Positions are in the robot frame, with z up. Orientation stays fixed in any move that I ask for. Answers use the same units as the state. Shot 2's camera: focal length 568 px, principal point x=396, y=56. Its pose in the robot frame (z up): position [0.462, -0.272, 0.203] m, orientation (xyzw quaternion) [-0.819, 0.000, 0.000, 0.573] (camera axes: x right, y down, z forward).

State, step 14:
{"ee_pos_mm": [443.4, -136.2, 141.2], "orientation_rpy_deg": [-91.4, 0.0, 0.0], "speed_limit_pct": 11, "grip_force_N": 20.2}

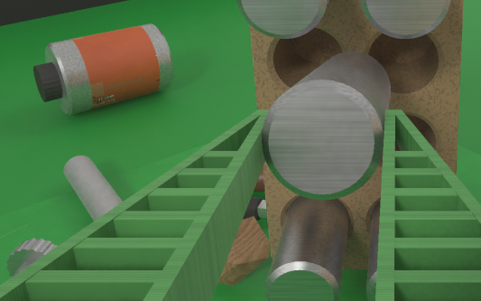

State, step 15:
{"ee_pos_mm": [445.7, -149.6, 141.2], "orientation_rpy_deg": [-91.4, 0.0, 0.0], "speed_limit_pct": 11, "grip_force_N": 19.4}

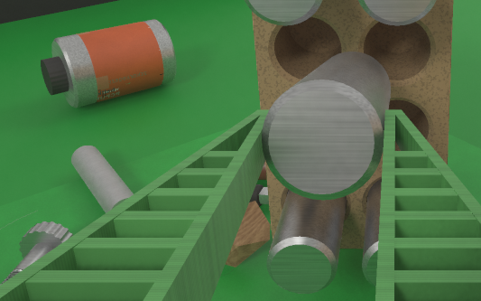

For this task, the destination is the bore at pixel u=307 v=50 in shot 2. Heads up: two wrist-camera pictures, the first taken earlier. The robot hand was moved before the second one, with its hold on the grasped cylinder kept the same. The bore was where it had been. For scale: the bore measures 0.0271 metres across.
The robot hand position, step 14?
[443.4, -136.2, 141.2]

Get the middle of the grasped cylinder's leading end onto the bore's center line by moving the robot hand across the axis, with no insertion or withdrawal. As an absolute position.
[425.3, -149.6, 144.0]
